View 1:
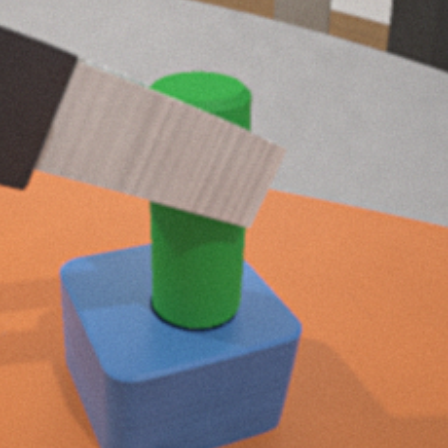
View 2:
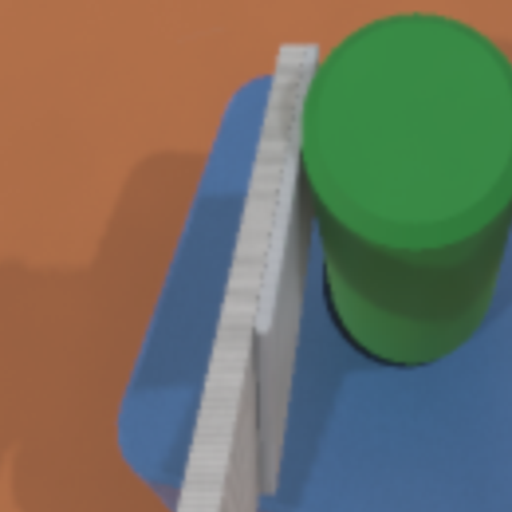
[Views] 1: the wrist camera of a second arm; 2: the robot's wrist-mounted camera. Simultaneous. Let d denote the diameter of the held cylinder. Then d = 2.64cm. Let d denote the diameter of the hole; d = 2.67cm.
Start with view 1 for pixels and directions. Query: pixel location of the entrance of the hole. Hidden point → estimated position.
(194, 303)

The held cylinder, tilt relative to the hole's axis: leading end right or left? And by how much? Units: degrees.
3 degrees right

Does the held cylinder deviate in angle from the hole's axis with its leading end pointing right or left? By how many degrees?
3 degrees right

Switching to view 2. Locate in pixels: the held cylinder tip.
(413, 269)

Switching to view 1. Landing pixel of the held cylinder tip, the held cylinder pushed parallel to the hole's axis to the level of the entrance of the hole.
(196, 305)

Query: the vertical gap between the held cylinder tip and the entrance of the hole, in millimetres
0.8

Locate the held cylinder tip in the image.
(196, 303)

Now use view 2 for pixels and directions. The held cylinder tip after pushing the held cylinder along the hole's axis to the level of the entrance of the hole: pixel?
(412, 271)

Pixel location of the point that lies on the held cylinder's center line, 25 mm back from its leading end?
(414, 224)

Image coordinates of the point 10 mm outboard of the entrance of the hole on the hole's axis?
(405, 250)

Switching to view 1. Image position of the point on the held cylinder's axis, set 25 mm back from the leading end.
(198, 232)

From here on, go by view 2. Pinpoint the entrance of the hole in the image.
(405, 271)

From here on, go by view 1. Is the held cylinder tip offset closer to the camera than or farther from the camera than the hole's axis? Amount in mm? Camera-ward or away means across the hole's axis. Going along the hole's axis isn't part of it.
0.9 mm closer

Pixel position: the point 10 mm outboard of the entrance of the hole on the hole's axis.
(196, 276)

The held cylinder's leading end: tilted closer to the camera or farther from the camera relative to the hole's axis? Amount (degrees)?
2 degrees farther

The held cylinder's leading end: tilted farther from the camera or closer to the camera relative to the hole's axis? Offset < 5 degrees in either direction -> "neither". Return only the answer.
neither

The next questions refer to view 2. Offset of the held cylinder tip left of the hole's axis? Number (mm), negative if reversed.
-1.2
